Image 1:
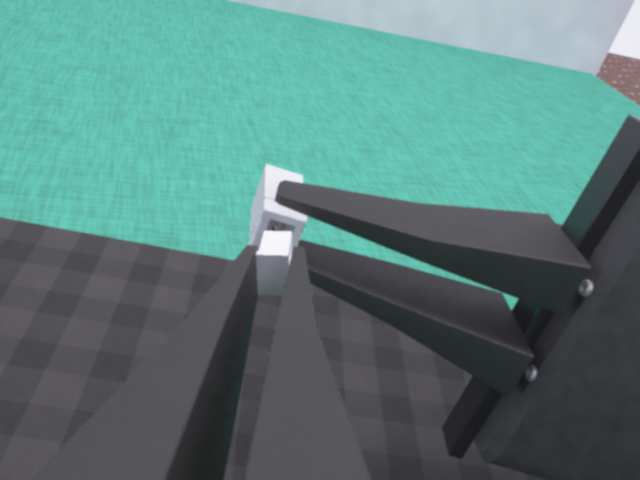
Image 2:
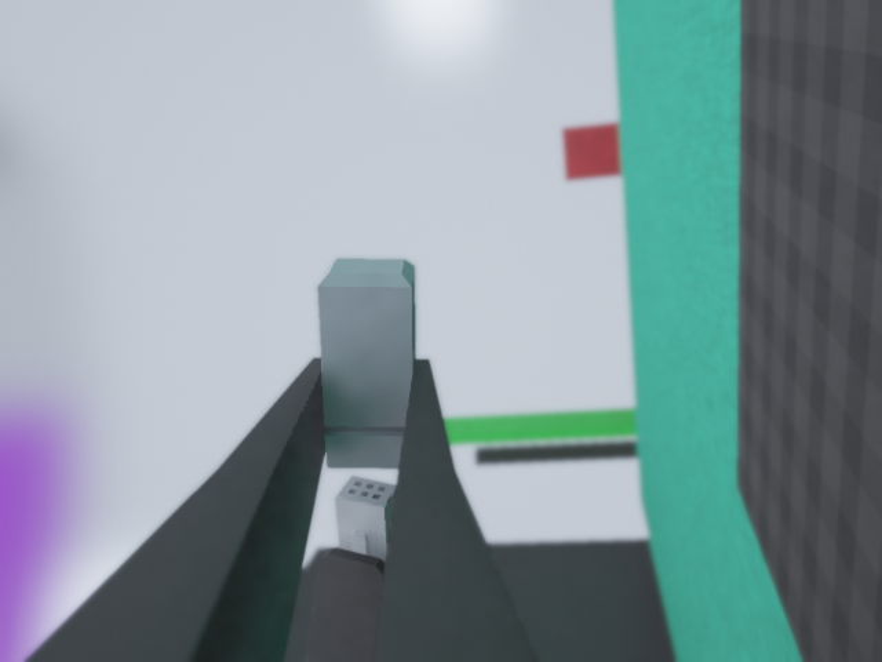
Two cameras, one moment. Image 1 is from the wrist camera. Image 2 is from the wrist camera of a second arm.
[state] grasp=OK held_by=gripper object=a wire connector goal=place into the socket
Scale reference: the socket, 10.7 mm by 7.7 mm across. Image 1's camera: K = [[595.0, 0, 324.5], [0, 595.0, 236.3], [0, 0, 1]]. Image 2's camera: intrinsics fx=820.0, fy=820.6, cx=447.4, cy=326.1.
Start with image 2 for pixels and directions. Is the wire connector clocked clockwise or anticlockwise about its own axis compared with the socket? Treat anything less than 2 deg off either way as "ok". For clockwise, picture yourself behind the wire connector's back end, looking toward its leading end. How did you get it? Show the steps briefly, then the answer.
Across its leading end, its midline runs from [342, 484] to [391, 495]
Matched to the socket, that would run from [340, 490] to [394, 490]
So it's rolled about 19° anticlockwise
Answer: Anticlockwise

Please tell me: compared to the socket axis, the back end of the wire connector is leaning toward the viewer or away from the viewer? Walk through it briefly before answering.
Leading end at [367, 490]
10 mm back along its center line: [369, 530]
If it were straight, that would be at [368, 533]
The difference has a component of 2.9 px away from the viewer
At about 2.93 px/mm, that's 2.9 / 2.93 = 1.0 mm
Its back end leans asin(1.0 / 10) = 6° that way, so its leading end points toward the viewer
Answer: Away

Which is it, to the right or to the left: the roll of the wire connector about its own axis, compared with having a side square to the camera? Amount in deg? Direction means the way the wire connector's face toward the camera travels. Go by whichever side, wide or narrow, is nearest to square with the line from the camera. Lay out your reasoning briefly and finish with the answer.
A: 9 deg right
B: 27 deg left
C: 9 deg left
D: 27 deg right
Across its leading end, its midline runs from [342, 484] to [391, 495]
Square to the camera, that would run from [340, 492] to [394, 487]
So it's rolled about 27° to the left
Answer: B

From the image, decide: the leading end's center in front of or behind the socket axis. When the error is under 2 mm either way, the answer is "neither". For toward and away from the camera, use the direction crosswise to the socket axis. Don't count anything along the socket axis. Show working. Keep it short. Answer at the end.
Image 2: leading end at [367, 490], socket at [373, 452]
Image 1: leading end at [278, 247], socket at [277, 238]
Let g be the gap along the axis, d the offset away from image 2's camera, and s the offset to the right in image 2
s ≈ -1.4 mm
In image 2 it looks 7.1 mm out along the axis: 0.87 g - 0.49 d = 7.1
In image 1 it looks 0.3 mm across the axis (right is positive): -0.91 d - 0.42 s = 0.3
Solving: g = 8.3 mm, d = 0.3 mm
Answer: neither

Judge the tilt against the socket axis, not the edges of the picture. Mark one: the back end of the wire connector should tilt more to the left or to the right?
left

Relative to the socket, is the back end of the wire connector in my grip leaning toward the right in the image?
Yes

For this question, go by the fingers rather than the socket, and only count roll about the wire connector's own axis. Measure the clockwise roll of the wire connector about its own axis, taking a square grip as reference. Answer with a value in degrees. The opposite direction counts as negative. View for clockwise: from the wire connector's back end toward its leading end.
0

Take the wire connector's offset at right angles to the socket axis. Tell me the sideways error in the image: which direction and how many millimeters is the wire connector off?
Left, 1.4 mm

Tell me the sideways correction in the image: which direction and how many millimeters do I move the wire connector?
Right, 1.4 mm
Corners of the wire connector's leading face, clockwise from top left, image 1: [264, 230], [291, 231], [292, 264], [265, 263]
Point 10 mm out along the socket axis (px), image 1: [277, 255]
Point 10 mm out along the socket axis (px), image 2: [374, 498]
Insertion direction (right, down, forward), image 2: [0.01, -0.94, -0.35]
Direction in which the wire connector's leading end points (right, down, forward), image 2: [-0.01, -0.90, -0.44]
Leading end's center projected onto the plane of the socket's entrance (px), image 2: [365, 452]
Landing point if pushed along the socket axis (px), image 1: [278, 234]
